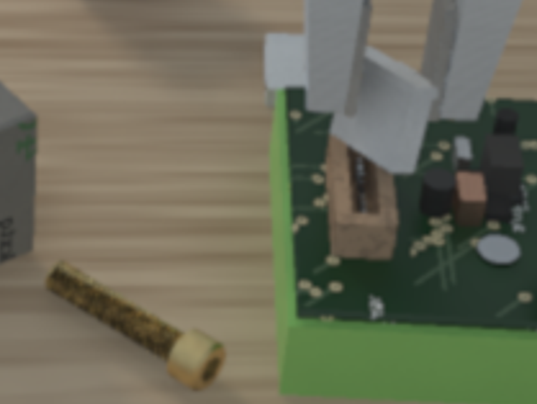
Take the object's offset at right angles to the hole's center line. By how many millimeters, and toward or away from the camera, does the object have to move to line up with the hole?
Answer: 2.3 mm toward the camera.
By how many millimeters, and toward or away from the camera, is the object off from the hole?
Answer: 2.3 mm away from the camera.
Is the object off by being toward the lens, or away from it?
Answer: Away from the lens, 2.3 mm.
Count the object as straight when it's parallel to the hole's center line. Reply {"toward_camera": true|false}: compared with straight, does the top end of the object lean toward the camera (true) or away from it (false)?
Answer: {"toward_camera": false}
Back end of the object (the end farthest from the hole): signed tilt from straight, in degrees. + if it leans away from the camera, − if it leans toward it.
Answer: 20°
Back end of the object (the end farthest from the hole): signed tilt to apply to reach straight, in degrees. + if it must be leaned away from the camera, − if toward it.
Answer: -20°
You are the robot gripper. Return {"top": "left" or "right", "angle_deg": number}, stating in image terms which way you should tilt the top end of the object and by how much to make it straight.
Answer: {"top": "left", "angle_deg": 5}
